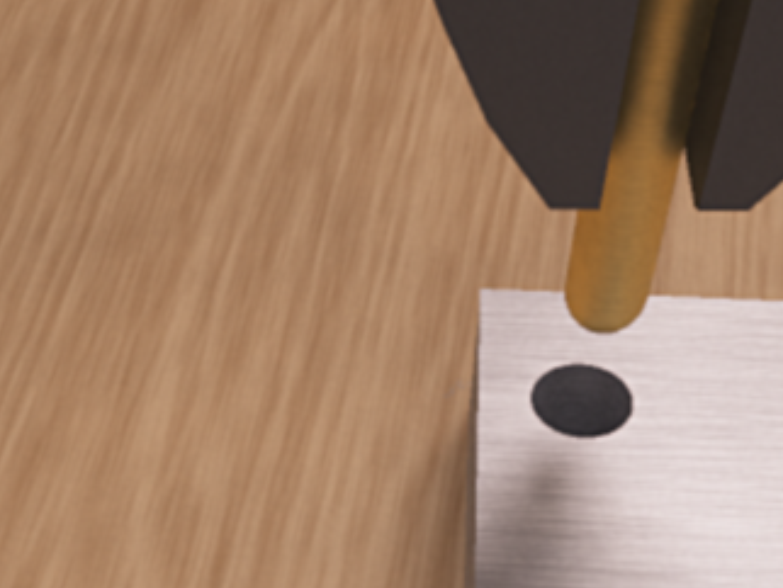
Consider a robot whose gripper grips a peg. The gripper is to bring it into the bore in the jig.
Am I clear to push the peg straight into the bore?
Yes. It's lined up and straight, so slide it straight in.
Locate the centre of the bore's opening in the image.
[581, 400]
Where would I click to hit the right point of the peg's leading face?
[618, 325]
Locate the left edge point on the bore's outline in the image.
[530, 392]
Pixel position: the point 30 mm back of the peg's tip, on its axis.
[657, 38]
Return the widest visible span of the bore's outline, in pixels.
104 px
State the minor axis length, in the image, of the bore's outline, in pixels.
74 px
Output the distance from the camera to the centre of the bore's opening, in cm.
16.2 cm
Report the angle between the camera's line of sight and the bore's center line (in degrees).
46.4°
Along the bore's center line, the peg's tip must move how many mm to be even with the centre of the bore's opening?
10.6 mm
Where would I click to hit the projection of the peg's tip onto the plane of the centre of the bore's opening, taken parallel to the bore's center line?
[585, 400]
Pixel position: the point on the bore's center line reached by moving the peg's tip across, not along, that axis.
[596, 323]
